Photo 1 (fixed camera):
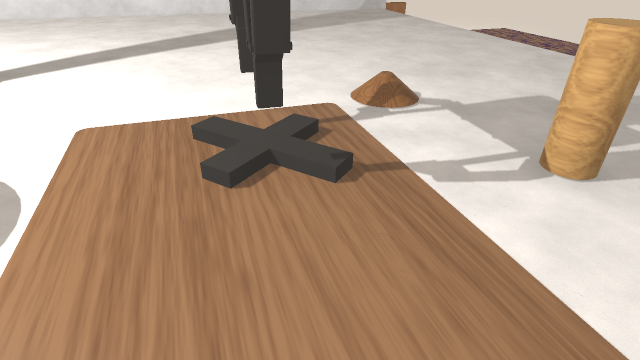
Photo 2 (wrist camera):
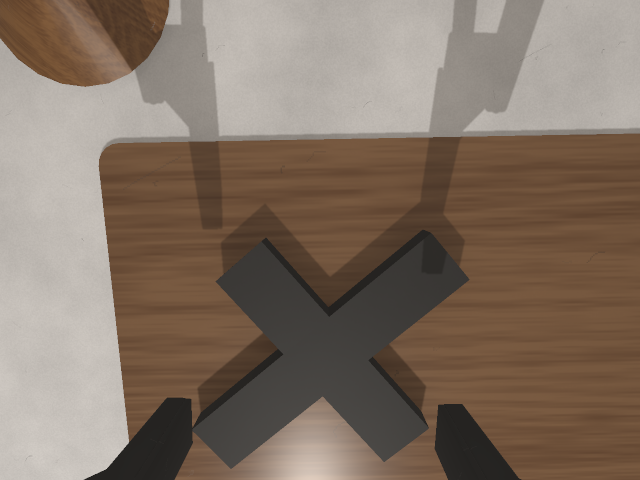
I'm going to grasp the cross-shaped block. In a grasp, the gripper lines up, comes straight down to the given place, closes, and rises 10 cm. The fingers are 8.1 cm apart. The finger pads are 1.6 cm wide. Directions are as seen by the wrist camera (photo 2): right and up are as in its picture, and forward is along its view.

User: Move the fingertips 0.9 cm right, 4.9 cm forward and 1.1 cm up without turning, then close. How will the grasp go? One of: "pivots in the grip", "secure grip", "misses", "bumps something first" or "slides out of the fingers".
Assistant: secure grip
